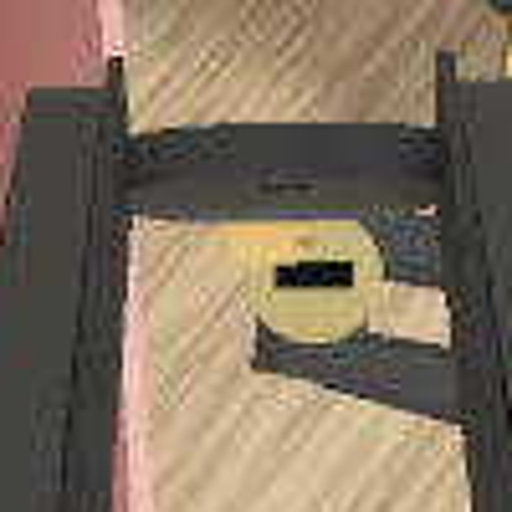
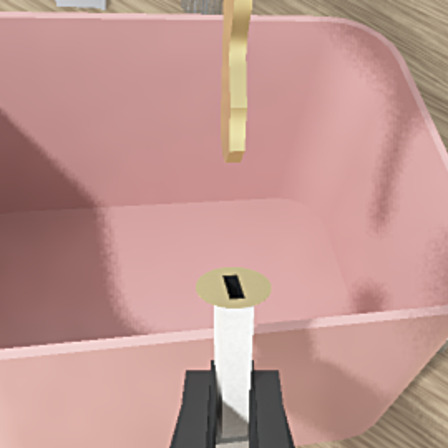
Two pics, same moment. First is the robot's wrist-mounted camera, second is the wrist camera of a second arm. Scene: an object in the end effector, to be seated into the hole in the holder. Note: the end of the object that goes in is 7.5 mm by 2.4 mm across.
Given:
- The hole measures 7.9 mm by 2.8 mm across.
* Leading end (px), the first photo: [266, 251]
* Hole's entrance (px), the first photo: [313, 274]
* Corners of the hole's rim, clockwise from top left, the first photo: [273, 260], [353, 260], [353, 288], [272, 288]
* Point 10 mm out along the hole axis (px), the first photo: [314, 264]
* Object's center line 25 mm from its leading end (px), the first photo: [275, 211]
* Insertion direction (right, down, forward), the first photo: [-0.03, 0.13, 0.99]
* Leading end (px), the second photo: [231, 159]
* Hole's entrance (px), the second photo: [233, 287]
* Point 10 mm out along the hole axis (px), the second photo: [234, 235]
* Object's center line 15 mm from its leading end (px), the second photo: [235, 58]
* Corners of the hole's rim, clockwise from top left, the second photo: [222, 275], [237, 274], [245, 298], [229, 300]
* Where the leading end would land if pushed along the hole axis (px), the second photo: [229, 274]
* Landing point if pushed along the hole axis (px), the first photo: [269, 273]
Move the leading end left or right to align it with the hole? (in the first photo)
Right
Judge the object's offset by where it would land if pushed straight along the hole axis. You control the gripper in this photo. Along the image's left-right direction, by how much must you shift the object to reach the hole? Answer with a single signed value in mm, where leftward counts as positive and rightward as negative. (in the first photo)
-4.3 mm
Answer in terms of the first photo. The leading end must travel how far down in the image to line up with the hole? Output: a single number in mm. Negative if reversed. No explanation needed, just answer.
0.1
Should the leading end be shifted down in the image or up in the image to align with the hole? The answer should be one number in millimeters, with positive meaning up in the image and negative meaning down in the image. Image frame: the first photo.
-0.1
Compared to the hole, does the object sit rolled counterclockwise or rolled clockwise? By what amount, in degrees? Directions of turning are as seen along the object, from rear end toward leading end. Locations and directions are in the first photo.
1.8° counterclockwise
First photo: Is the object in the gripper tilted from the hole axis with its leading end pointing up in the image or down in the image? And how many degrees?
0.9° down
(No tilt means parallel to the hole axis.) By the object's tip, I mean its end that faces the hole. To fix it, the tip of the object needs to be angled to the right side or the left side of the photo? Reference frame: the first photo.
It needs to be angled to the right side.
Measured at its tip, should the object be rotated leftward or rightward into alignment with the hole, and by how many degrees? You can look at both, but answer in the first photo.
Rightward, 2.2°
